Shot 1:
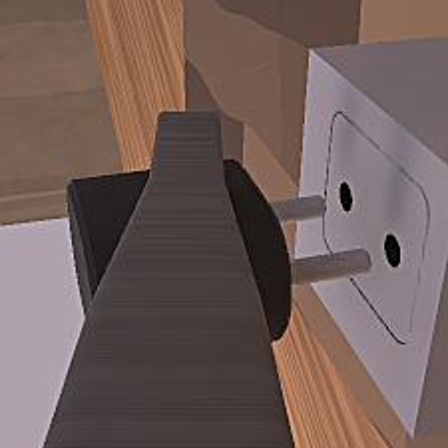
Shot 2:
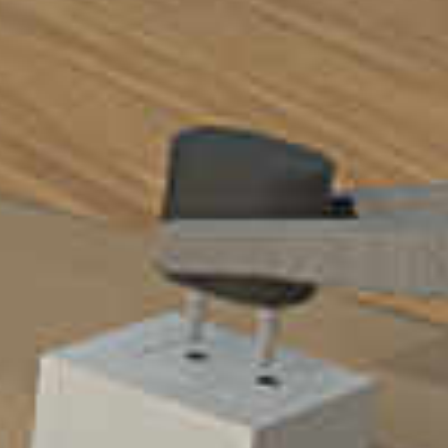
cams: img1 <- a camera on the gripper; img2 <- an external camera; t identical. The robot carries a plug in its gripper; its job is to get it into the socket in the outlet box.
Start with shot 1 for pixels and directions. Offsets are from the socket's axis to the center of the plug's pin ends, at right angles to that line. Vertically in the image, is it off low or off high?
Low
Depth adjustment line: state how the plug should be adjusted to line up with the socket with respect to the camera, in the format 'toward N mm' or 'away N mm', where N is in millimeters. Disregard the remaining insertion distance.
toward 1.9 mm
